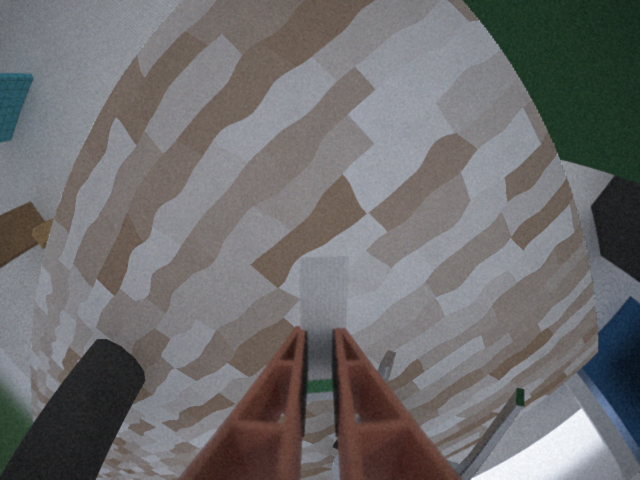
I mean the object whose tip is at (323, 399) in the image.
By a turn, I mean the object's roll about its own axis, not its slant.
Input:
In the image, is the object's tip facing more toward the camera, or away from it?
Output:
Away
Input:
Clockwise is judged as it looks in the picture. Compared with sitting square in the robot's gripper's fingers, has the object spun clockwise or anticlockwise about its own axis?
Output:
Anticlockwise
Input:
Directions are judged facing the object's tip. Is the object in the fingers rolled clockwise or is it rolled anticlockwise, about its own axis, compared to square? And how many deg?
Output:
Clockwise, 7 degrees
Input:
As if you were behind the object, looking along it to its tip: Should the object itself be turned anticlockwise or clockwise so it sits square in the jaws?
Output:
Clockwise
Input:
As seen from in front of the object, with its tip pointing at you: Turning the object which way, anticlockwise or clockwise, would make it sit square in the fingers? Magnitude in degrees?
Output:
Anticlockwise, 7 degrees
